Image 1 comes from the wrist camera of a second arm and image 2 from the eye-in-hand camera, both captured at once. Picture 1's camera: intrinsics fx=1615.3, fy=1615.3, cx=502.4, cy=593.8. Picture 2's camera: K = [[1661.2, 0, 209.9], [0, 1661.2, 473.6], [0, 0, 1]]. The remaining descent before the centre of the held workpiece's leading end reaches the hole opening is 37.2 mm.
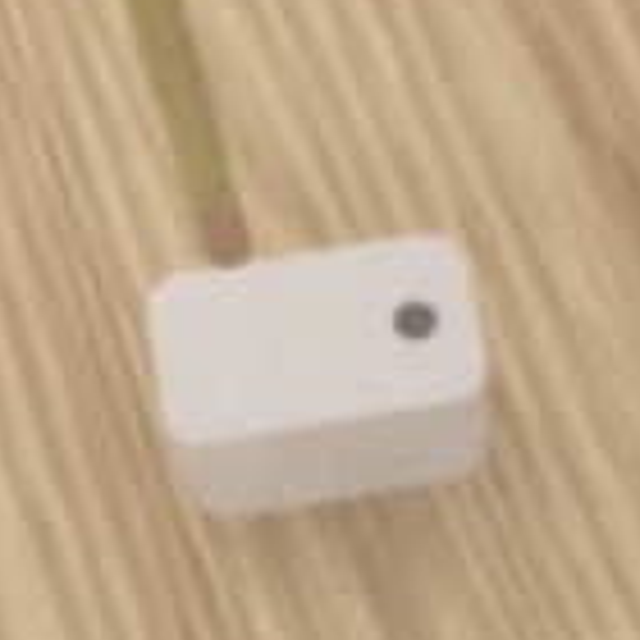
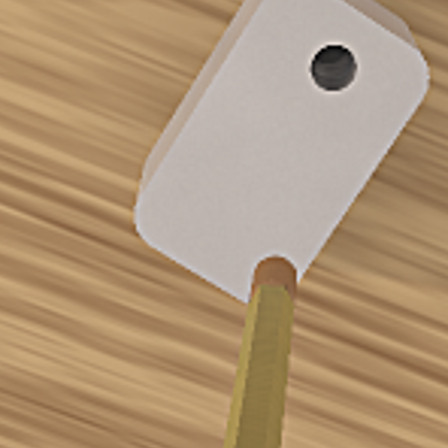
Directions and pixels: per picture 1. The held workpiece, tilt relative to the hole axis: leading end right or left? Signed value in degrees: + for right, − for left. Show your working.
Leading end at (229, 253)
30 mm back along its center line: (188, 119)
If it were straight, that would be at (197, 127)
The difference has a component of 7.5 px left
At about 7.64 px/mm, that's 7.5 / 7.64 = 1.0 mm
Its back end leans asin(1.0 / 30) = 2° that way, so its leading end points right
Answer: 2
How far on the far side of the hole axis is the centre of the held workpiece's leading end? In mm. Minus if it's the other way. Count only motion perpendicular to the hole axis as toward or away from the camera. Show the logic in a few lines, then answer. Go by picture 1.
Leading end at (229, 253), hole at (415, 320)
Gap along the axis ≈ 37.2 mm
Pushed straight in, it lands at (260, 373)
Its miss has a component of 29.4 px toward the camera
Scale that way ≈ 5.11 px/mm
Offset = 29.4 / 5.11 = 5.8 mm
Answer: -5.8
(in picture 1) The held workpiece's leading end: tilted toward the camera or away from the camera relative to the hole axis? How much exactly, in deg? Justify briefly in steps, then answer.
If it were straight, the held workpiece would be seen about 34° from end-on
It's seen about 37° from end-on
Its back end leans 37 - 34 = 3° away from the camera, so its leading end points toward the camera
Answer: Toward, 3°
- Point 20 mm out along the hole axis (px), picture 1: (411, 257)
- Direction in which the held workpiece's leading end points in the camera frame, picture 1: [0.03, 0.39, 0.92]
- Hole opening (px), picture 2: (333, 68)
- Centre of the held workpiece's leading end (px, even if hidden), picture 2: (275, 275)
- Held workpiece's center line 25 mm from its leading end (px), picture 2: (268, 327)
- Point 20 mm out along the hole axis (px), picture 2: (339, 92)
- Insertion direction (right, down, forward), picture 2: [0.02, -0.42, 0.91]
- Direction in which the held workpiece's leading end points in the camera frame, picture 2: [0.08, -0.42, 0.90]
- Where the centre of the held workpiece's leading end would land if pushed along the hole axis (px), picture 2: (272, 212)
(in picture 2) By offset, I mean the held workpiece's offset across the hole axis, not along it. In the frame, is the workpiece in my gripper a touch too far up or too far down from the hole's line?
down
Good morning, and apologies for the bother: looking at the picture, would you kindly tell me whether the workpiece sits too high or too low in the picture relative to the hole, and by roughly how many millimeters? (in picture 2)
Too low, by 26.2 mm
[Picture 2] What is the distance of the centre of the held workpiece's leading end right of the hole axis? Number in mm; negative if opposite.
-10.5
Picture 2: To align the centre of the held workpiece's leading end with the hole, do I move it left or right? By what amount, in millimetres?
Right, 10.5 mm
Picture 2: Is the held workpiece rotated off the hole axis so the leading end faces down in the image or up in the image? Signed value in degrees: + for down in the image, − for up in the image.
0
